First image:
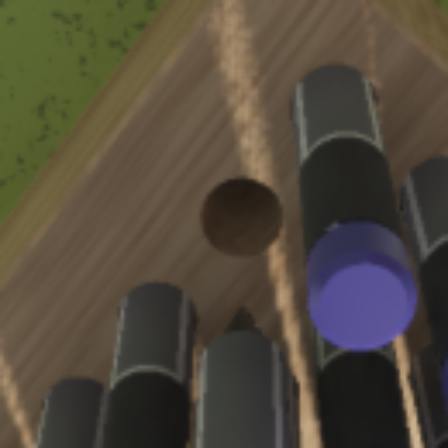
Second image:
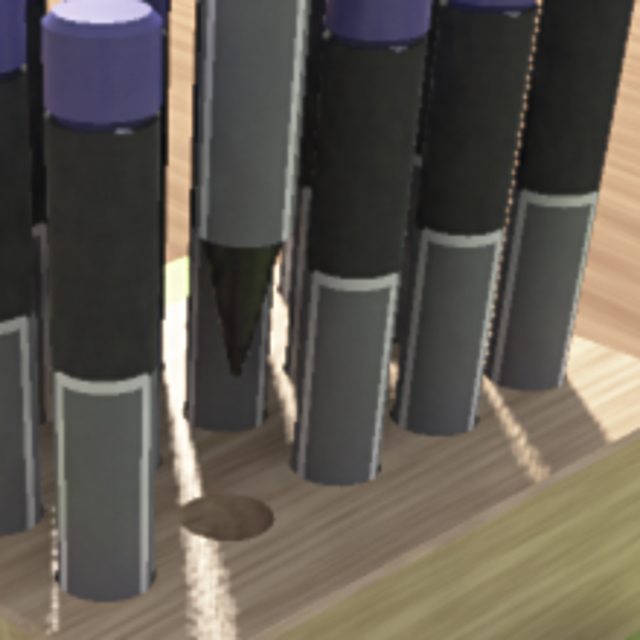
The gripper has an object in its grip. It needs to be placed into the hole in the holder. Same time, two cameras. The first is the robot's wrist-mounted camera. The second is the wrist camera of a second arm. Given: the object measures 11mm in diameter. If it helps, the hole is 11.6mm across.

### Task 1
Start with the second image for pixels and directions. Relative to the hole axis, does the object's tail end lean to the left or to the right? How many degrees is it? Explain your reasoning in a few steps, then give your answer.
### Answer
Leading end at (236, 374)
30 mm back along its center line: (250, 106)
If it were straight, that would be at (249, 106)
The difference has a component of 0.8 px to the right
At about 9.5 px/mm, that's 0.8 / 9.5 = 0.1 mm
Its tail end leans asin(0.1 / 30) = 0° that way
=> 0 degrees
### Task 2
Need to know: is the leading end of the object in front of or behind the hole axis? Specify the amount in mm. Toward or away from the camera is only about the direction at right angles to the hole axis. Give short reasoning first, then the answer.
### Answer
The second image: leading end at (236, 374), hole at (226, 516)
The first image: leading end at (242, 309), hole at (241, 218)
Let g be the gap along the axis, d the offset away from the second image's camera, and s the offset to the right in the second image
s ≈ 0.4 mm
In the second image it looks 16.4 mm out along the axis: 0.87 g + 0.49 d = 16.4
In the first image it looks 11.8 mm out along the axis: 0.38 g + 0.92 d + 0.07 s = 11.8
Solving: g = 15.2 mm, d = 6.5 mm
=> Behind, 6.5 mm
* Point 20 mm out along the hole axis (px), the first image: (241, 279)
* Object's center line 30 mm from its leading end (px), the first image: (242, 422)
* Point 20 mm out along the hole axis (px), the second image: (233, 358)
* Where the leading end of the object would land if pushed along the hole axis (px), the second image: (230, 490)
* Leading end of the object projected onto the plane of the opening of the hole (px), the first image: (242, 262)
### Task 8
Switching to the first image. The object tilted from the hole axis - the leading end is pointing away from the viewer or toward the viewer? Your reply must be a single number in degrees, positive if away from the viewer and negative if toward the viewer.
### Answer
0
